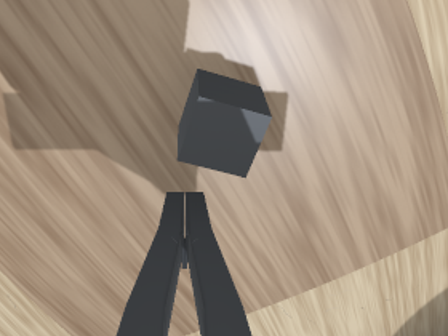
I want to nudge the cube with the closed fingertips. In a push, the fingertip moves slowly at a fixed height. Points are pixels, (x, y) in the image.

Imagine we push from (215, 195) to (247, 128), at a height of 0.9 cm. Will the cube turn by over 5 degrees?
Yes
